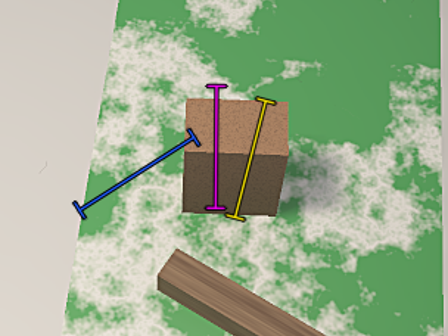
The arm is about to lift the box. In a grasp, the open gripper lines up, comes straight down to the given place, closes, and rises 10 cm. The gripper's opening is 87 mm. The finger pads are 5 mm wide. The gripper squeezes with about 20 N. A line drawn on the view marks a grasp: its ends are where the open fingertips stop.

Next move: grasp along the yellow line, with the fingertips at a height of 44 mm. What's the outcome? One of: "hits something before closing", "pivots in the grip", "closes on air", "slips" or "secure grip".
secure grip
